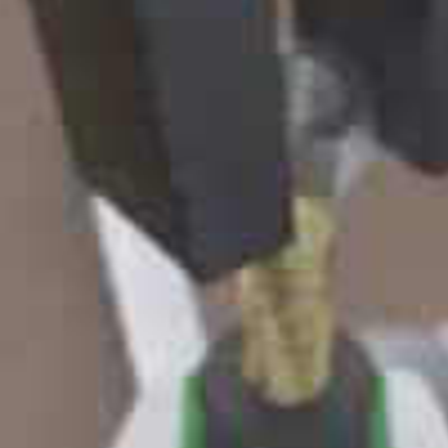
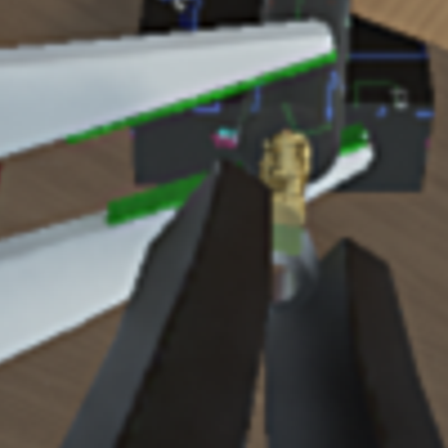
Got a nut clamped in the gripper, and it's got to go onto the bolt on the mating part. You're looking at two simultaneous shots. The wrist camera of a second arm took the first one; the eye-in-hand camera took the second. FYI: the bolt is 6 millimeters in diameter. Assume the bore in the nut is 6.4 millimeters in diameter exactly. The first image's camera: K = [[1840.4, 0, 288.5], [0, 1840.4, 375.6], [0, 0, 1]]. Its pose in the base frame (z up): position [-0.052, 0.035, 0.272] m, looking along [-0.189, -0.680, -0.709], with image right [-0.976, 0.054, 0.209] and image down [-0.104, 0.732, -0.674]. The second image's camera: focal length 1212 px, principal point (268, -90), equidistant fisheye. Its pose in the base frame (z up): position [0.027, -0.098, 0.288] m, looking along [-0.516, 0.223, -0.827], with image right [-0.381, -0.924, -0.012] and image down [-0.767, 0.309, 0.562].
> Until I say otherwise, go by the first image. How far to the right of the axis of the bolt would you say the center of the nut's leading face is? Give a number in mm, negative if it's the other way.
0
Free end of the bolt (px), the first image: (288, 223)
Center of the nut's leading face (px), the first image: (288, 150)
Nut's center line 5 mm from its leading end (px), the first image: (292, 90)
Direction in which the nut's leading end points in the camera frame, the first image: [-0.05, 0.66, 0.75]
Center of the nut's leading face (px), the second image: (273, 252)
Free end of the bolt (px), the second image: (278, 219)
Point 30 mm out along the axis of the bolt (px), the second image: (253, 399)
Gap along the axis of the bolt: 6 mm
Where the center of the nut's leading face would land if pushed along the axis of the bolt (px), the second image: (278, 219)
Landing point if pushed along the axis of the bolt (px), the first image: (287, 223)
